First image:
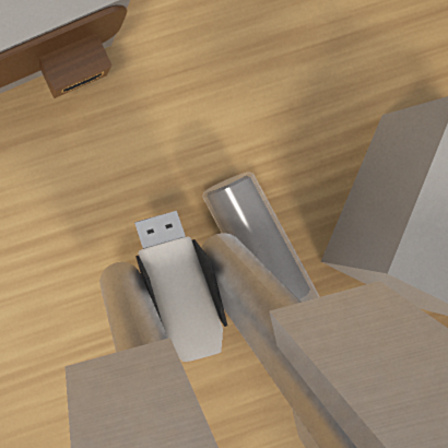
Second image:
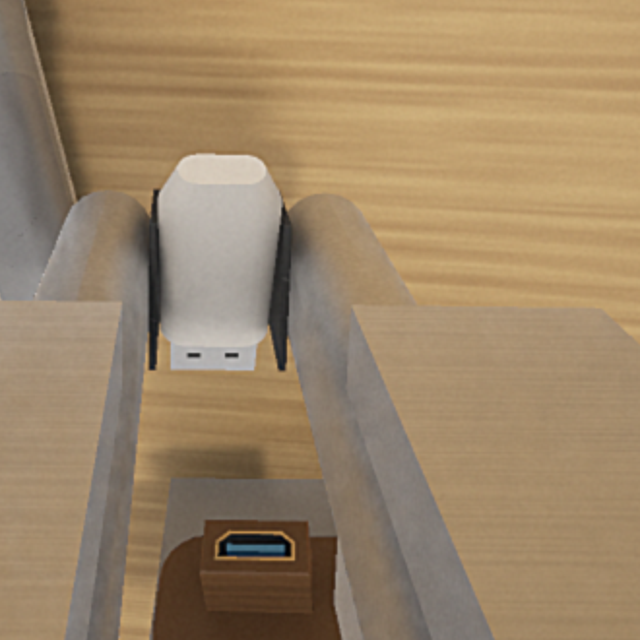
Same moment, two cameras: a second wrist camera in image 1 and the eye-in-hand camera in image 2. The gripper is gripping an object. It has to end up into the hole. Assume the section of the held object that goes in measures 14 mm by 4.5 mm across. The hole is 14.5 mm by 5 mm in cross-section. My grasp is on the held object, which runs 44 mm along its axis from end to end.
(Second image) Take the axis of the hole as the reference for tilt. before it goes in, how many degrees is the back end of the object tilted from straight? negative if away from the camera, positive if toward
+10.6°
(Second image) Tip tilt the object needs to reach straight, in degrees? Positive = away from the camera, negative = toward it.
-10.6°
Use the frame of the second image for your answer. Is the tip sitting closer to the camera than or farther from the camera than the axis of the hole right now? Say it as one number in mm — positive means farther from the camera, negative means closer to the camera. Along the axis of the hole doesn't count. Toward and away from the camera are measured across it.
0
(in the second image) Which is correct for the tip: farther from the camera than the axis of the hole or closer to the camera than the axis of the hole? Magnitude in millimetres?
0 mm
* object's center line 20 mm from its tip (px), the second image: [215, 282]
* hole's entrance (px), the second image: [254, 545]
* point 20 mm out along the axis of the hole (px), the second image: [245, 478]
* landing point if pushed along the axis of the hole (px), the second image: [240, 546]
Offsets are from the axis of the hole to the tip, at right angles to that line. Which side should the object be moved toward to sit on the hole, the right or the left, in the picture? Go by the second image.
right
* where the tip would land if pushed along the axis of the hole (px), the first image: [90, 79]
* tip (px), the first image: [154, 216]
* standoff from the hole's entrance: 51 mm
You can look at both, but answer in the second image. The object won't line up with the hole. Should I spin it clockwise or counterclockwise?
Spin it 4.9° clockwise.
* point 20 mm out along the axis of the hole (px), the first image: [107, 135]
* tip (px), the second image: [211, 359]
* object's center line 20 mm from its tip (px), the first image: [175, 277]
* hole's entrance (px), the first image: [82, 83]
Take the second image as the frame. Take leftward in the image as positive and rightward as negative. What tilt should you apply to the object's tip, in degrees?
-7.0°
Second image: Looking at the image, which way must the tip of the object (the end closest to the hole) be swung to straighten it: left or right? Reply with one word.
right
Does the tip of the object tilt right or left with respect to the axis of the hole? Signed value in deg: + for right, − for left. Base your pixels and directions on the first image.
6.8
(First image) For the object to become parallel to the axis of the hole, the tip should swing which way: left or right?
left
